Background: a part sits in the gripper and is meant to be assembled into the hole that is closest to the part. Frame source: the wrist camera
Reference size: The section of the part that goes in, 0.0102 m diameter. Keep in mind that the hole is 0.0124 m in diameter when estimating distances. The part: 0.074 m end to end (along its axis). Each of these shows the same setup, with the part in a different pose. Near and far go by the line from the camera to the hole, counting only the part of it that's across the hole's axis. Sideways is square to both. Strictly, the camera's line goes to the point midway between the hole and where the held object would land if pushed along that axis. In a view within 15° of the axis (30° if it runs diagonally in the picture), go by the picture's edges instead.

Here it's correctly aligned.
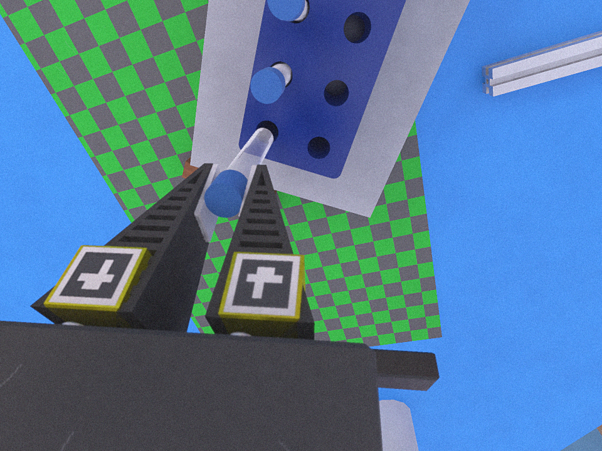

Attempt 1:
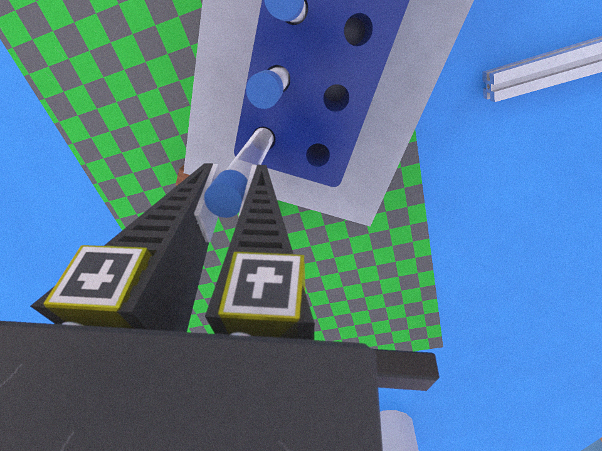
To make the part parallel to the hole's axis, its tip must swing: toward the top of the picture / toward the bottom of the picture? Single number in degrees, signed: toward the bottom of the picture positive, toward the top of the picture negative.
1
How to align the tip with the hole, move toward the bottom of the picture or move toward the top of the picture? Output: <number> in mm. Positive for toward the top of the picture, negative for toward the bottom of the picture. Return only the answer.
-0.8

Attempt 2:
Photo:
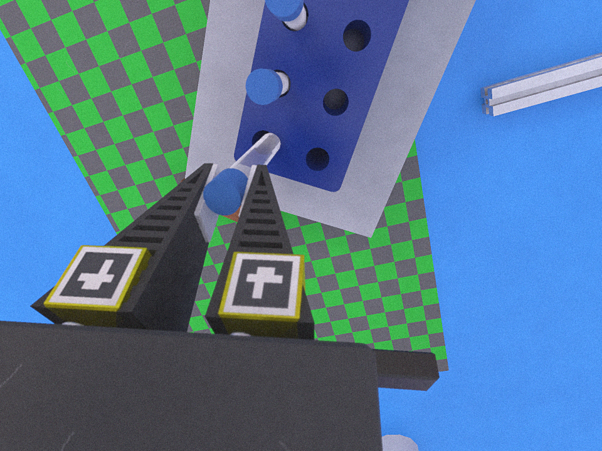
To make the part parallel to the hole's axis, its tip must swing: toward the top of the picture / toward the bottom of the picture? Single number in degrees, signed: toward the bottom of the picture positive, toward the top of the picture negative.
3
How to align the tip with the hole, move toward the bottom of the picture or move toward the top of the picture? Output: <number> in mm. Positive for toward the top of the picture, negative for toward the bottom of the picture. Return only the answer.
-0.2

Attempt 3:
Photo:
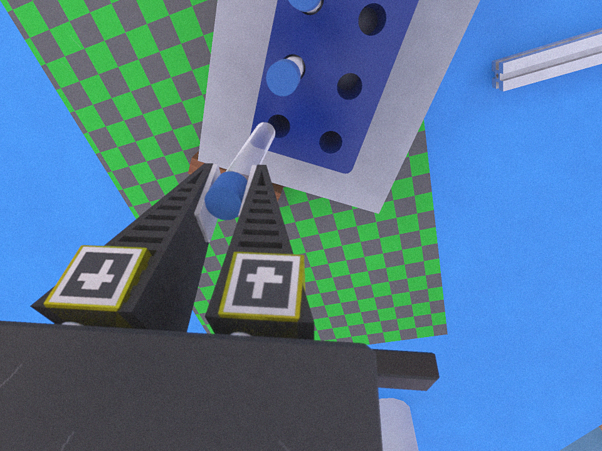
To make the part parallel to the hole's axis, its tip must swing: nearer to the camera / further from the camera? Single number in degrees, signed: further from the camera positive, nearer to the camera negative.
3
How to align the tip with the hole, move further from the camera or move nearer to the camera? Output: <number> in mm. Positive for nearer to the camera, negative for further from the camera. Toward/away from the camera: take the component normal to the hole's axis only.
2.9

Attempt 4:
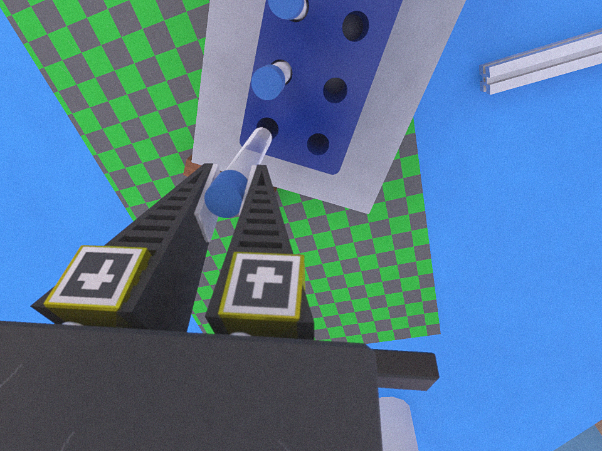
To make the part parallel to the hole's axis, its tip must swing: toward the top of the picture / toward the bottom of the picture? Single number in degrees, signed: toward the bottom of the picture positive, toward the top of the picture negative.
0
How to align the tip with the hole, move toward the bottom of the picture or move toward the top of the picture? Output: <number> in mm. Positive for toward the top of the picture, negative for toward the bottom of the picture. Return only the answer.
0.4

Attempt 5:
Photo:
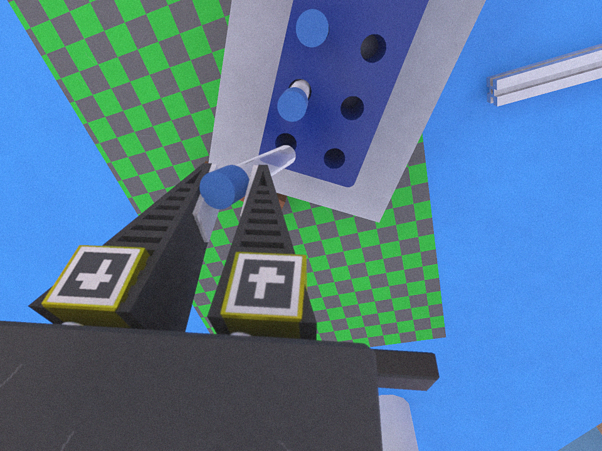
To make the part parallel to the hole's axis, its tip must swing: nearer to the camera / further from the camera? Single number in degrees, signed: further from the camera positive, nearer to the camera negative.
-5
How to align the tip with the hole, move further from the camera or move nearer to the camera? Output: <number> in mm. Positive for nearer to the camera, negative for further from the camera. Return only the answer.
-1.2

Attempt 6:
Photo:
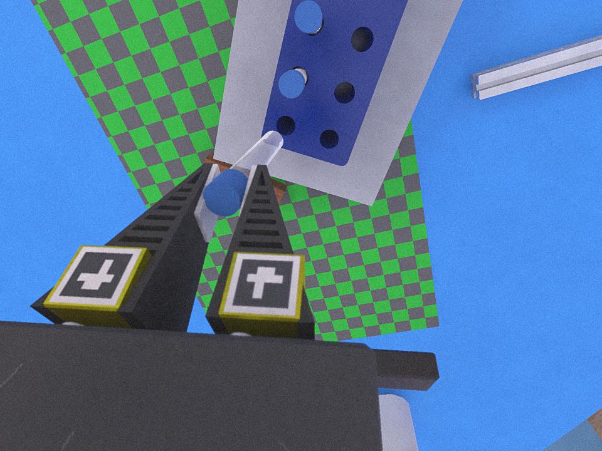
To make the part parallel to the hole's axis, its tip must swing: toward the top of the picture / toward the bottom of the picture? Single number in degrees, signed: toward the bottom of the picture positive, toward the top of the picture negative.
0
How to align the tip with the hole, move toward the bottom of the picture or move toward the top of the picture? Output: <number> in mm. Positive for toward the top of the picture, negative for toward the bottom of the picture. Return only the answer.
-2.3
